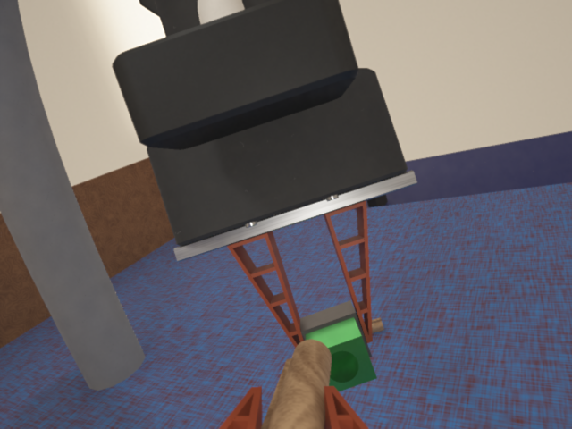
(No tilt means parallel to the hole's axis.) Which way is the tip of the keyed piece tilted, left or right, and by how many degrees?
Right, 7.7 degrees

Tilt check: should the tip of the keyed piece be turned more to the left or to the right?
left

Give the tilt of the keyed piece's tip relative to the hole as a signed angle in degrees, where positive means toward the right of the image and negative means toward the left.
+7.7°

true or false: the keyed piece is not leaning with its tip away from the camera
false

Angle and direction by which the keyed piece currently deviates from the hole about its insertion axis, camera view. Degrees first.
2.9° clockwise

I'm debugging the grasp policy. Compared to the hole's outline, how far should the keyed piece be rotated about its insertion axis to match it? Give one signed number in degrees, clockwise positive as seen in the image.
-2.9°

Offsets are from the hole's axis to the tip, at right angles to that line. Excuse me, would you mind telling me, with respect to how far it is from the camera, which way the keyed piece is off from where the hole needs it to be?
Too near the camera

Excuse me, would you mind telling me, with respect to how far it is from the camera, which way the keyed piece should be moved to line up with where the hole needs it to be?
Farther from the camera

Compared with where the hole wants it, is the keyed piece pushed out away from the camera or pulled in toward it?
Pulled in

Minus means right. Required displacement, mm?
-9.4 mm

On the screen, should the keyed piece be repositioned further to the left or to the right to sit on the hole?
It should be repositioned further to the right.
